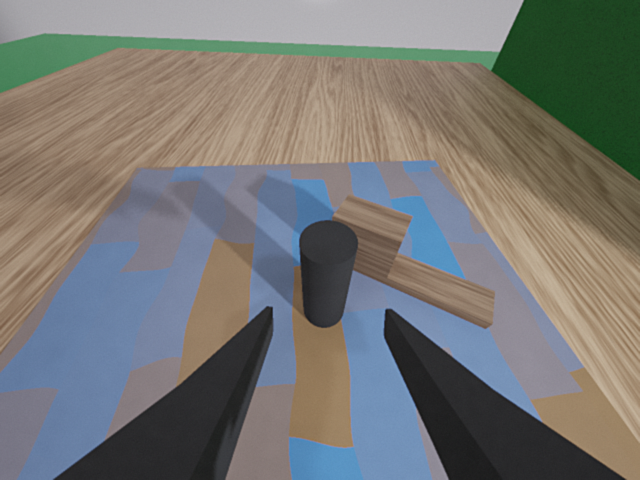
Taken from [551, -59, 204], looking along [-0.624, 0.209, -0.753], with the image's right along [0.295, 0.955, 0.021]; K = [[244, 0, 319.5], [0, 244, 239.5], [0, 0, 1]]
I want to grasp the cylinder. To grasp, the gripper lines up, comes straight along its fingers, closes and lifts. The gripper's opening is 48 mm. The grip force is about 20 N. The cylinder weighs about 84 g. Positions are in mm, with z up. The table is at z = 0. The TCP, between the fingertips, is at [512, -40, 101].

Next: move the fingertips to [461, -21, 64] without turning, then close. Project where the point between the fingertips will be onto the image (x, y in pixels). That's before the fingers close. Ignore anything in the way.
[328, 267]

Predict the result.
It's held firmly, and lifts cleanly.

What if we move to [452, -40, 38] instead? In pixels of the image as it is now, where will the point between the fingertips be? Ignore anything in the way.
[300, 282]

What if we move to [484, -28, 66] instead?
[330, 297]

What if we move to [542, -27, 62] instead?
[370, 402]

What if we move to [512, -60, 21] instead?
[294, 378]
